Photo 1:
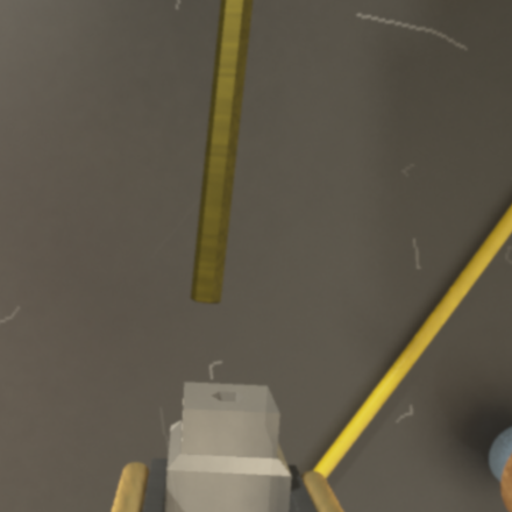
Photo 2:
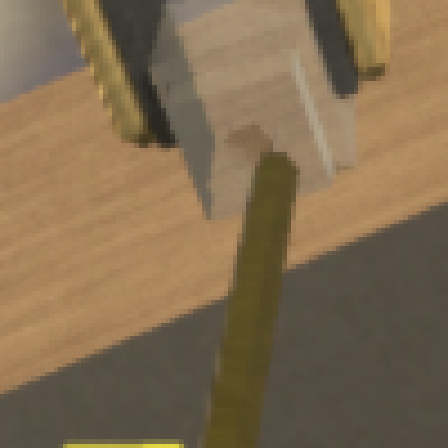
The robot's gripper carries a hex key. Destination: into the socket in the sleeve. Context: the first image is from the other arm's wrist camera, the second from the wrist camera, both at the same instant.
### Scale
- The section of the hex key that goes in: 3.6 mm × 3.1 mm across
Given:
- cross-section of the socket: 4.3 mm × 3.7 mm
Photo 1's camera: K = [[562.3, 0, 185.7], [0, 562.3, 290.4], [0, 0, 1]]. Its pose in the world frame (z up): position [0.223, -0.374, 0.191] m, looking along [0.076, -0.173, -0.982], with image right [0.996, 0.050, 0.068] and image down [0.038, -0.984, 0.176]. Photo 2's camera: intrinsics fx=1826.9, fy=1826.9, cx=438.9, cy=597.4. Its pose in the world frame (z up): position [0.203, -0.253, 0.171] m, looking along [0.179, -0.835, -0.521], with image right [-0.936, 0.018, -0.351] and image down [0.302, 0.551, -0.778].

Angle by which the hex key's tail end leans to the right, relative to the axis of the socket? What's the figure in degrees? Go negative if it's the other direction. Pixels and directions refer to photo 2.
-1.9

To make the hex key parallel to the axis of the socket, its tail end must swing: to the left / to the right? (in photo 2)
Right

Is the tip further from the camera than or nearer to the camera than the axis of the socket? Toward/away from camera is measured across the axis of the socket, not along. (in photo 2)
Nearer

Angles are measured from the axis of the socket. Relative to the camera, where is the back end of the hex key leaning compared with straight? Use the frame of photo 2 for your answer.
Away from the camera

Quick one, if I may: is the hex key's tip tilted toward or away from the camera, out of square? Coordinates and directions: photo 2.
Toward

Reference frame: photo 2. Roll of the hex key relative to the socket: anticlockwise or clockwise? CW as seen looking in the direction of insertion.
Clockwise

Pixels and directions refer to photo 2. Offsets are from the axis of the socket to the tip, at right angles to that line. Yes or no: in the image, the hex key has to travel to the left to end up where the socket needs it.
Yes

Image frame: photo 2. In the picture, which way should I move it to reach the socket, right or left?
left
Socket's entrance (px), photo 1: [228, 396]
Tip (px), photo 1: [205, 301]
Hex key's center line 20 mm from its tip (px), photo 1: [223, 124]
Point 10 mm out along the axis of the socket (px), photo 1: [233, 315]
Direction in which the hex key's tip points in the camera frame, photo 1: [-0.10, 0.99, 0.10]
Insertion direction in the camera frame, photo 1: [-0.05, 0.99, 0.13]
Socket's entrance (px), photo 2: [249, 148]
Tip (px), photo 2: [276, 171]
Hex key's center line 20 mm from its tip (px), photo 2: [253, 302]
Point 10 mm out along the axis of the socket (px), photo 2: [242, 198]
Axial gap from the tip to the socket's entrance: 1.17 cm
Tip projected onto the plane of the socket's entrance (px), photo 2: [282, 113]
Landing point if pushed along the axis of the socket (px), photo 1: [200, 400]
